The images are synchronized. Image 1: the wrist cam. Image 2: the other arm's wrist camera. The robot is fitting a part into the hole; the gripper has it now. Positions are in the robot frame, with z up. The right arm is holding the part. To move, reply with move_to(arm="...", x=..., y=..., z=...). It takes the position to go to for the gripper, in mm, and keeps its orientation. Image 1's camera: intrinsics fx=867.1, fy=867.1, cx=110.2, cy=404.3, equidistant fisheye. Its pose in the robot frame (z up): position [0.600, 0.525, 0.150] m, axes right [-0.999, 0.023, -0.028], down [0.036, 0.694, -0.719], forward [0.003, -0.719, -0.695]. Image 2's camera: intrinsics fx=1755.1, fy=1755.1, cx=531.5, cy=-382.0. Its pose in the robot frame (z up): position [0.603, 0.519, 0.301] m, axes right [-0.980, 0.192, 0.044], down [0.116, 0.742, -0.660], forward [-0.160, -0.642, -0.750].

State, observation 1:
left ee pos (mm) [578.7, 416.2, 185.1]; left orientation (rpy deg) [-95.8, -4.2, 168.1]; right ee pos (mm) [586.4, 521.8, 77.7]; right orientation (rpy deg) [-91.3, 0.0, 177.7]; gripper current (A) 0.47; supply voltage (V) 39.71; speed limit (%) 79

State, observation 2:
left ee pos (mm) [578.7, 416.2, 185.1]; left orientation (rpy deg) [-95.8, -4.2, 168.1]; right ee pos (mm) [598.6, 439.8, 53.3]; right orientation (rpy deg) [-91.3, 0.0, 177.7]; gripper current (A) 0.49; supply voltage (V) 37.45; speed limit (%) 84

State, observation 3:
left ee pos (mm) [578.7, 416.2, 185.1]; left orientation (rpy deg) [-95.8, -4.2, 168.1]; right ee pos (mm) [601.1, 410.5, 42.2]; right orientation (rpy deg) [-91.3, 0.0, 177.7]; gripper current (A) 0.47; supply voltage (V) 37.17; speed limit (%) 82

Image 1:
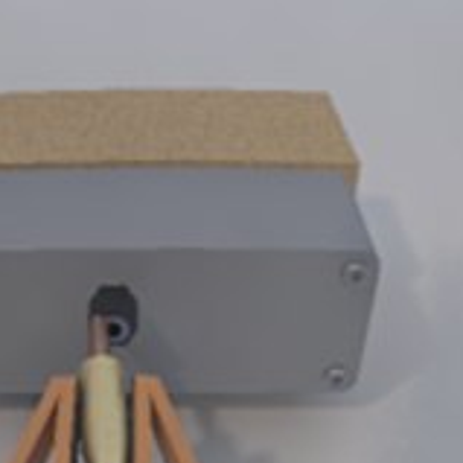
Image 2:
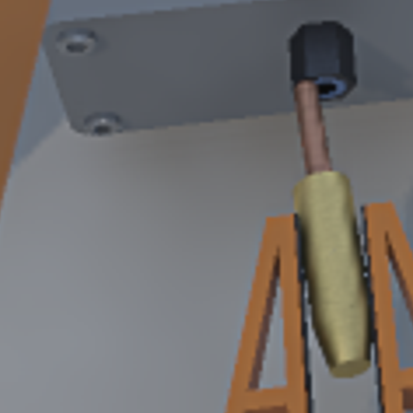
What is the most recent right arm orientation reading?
[-91.3, 0.0, 177.7]
